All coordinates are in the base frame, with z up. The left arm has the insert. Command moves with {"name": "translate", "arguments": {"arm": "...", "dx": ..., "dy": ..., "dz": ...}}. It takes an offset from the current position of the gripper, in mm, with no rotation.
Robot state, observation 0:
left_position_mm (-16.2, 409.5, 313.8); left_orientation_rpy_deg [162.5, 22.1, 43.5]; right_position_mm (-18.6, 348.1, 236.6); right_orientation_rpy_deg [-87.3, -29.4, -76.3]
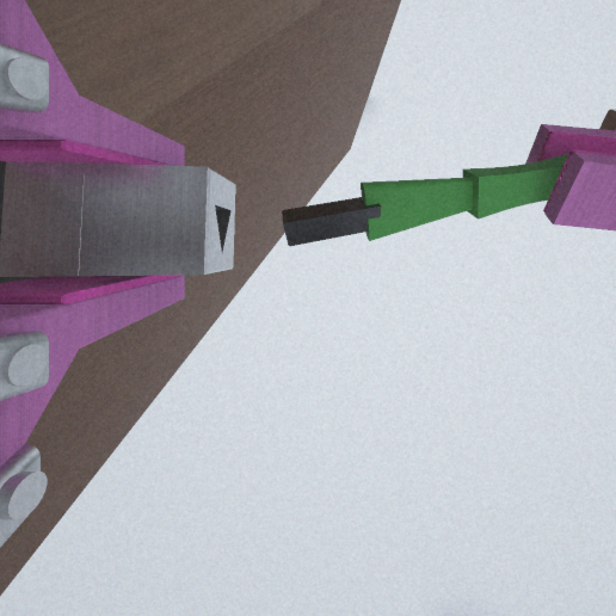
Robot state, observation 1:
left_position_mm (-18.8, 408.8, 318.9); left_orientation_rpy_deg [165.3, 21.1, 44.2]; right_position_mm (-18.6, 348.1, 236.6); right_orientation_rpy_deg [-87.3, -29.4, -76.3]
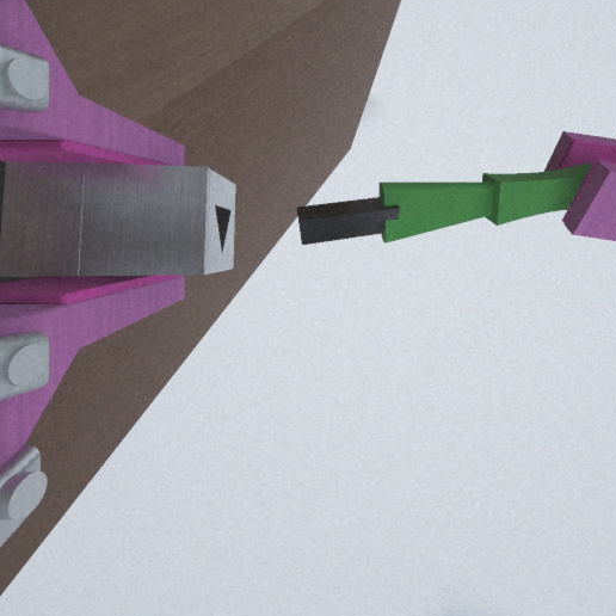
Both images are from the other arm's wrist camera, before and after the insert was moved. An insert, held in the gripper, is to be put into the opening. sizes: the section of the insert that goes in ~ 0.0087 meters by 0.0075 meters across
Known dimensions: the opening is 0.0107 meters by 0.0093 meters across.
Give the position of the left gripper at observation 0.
(-16.2, 409.5, 313.8)
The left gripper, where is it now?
(-18.8, 408.8, 318.9)
